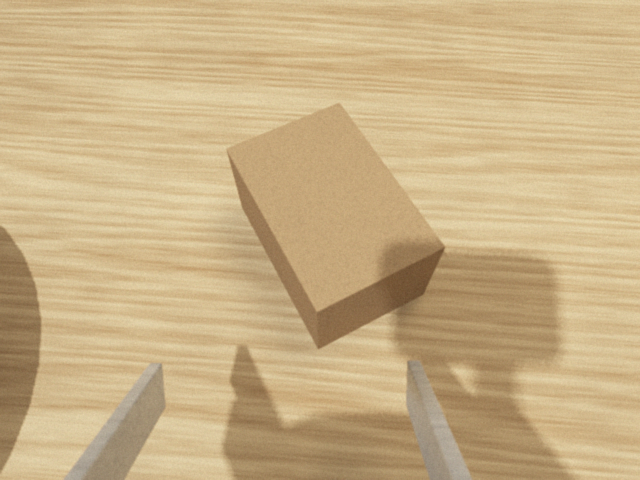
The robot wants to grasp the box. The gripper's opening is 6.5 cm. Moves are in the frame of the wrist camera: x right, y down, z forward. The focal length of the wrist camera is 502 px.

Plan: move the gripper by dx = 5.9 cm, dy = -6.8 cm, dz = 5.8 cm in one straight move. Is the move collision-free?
No

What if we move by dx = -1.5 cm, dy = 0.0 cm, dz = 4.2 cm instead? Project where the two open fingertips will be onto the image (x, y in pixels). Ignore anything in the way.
(160, 350) and (343, 348)

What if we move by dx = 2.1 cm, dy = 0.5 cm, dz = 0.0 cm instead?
(242, 401) and (482, 399)

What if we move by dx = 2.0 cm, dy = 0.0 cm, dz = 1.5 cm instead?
(245, 369) and (462, 367)

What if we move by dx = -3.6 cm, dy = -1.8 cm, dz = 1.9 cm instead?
(67, 307) and (278, 305)

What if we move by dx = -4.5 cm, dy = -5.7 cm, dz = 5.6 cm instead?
(91, 192) and (262, 190)

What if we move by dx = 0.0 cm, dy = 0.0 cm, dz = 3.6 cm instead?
(197, 355) and (388, 353)
